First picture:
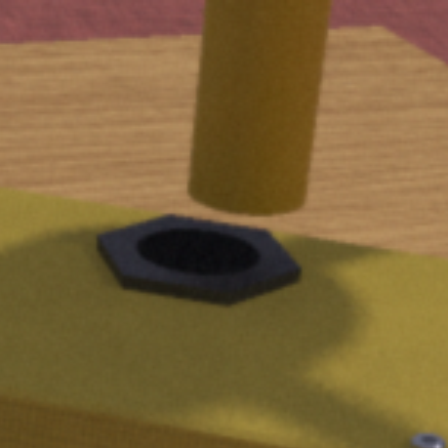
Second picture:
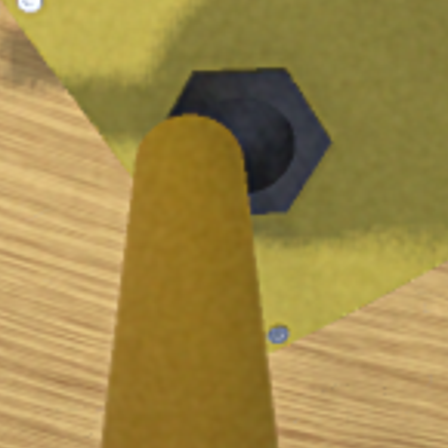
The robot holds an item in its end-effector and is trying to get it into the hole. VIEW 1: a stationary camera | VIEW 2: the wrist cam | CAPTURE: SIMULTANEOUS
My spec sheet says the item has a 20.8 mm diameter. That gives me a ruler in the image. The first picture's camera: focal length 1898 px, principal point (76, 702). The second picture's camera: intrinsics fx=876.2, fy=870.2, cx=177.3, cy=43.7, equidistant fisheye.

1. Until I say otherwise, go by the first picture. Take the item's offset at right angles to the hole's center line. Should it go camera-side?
Yes.
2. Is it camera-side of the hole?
No.
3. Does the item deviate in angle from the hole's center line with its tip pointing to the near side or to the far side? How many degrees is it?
0.0°
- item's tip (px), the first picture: (246, 195)
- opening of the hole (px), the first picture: (198, 251)
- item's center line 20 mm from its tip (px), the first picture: (259, 79)
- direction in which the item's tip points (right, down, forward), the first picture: [-0.06, 0.82, 0.56]
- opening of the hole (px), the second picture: (241, 147)
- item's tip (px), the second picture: (189, 164)
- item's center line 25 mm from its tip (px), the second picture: (189, 230)
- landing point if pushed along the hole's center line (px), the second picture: (189, 146)
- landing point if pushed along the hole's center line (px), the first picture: (241, 239)
